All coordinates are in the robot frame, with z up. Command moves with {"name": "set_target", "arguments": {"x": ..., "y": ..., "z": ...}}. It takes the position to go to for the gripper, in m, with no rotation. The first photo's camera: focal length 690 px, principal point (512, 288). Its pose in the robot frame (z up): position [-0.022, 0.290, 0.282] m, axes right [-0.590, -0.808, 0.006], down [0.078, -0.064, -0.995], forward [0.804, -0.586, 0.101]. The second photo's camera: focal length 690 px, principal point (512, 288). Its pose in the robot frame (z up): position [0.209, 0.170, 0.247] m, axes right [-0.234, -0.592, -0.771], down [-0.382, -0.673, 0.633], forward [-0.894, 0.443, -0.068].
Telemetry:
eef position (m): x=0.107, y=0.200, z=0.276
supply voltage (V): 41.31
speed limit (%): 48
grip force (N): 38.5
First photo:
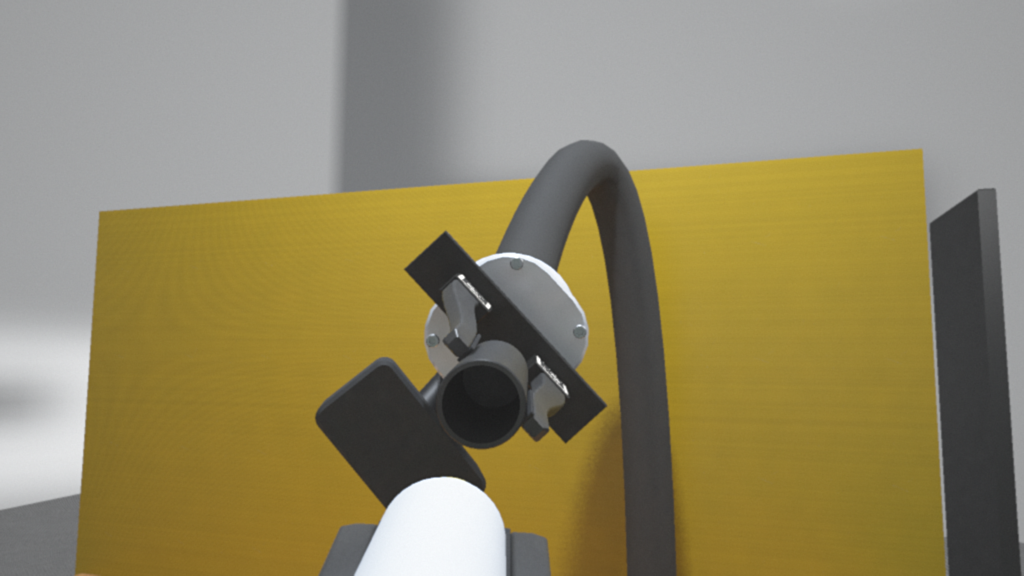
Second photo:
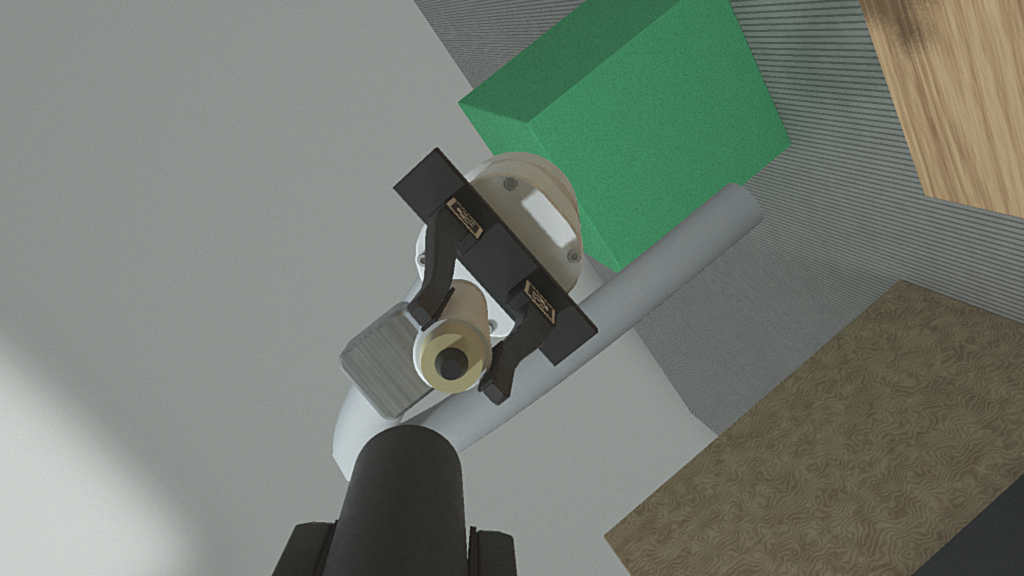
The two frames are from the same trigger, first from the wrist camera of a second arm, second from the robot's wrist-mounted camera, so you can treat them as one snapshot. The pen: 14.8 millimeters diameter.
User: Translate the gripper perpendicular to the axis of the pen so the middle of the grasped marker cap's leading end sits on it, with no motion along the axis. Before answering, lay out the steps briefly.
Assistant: Now at x=0.107, y=0.200, z=0.276
Move by x=0.004, y=0.003, z=-0.012
x: 0.107 + 0.004 = 0.111
y: 0.200 + 0.003 = 0.203
z: 0.276 - 0.012 = 0.264
=> {"name": "set_target", "arguments": {"x": 0.111, "y": 0.203, "z": 0.264}}
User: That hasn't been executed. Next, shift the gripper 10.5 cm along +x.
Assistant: {"name": "set_target", "arguments": {"x": 0.212, "y": 0.200, "z": 0.276}}
